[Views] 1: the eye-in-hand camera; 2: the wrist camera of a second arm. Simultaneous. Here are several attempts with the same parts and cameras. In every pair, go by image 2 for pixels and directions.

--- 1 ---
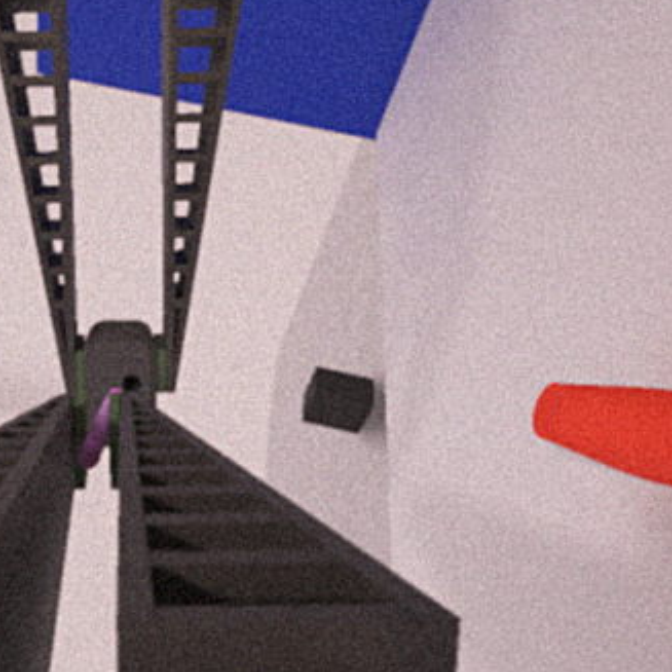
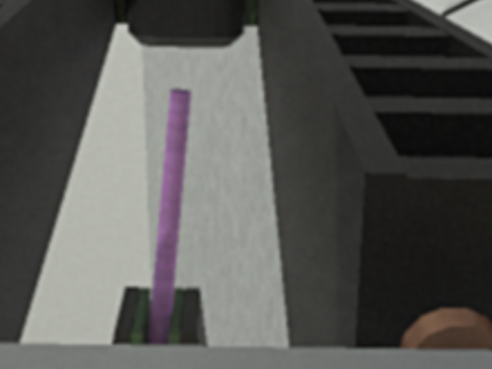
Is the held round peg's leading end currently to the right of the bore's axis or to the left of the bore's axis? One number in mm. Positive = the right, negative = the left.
-4.5

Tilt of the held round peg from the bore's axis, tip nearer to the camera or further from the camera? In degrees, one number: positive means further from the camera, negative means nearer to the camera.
3

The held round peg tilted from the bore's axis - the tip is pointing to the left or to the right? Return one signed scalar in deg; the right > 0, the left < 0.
4

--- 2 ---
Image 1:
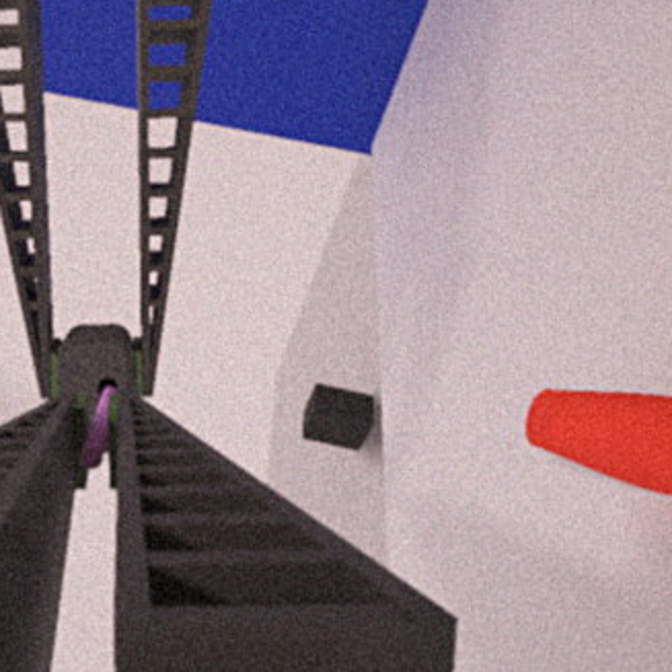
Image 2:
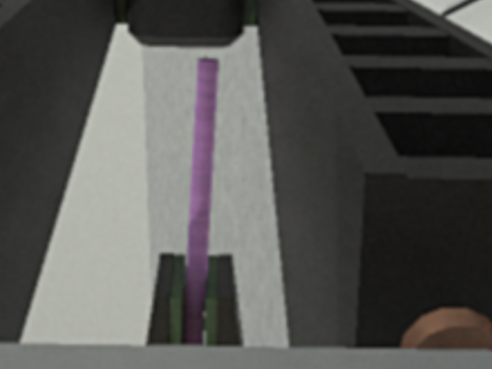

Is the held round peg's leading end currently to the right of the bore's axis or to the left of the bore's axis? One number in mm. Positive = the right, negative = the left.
1.0

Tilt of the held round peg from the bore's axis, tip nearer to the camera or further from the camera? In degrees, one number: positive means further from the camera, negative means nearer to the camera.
2

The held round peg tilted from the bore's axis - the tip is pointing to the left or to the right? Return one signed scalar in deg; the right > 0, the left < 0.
2
